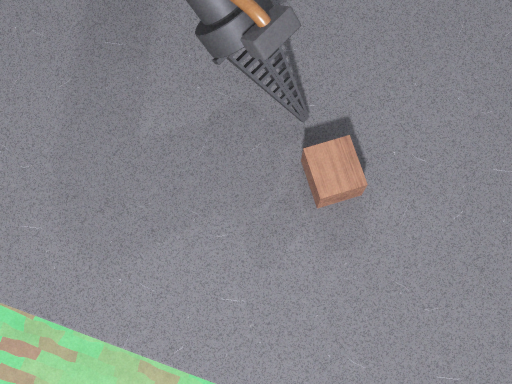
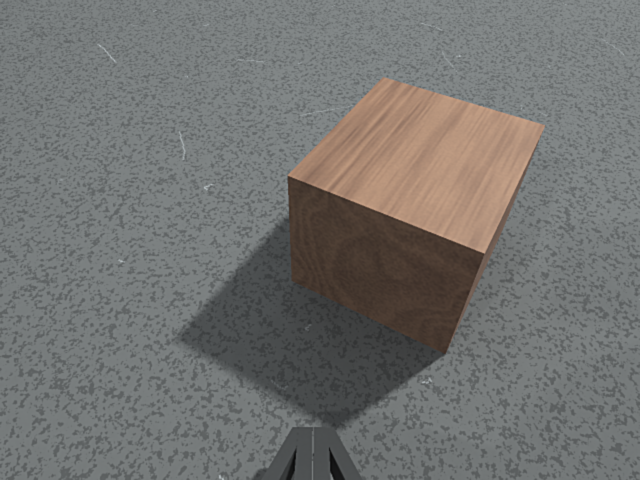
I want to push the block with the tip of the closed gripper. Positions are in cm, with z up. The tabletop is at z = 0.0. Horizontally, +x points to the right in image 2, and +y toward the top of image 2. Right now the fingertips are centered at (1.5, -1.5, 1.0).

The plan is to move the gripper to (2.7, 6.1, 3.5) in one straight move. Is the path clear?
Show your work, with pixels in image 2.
Path of the gripper's tip: (313, 436) to (355, 154)
Height above the table: 1.0 cm to 3.5 cm
After 4.5 cm, a finger hits the block at (356, 255).
Answer: No

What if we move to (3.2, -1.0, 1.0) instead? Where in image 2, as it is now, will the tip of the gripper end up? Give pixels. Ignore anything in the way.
(382, 416)

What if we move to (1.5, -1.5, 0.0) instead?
(312, 450)
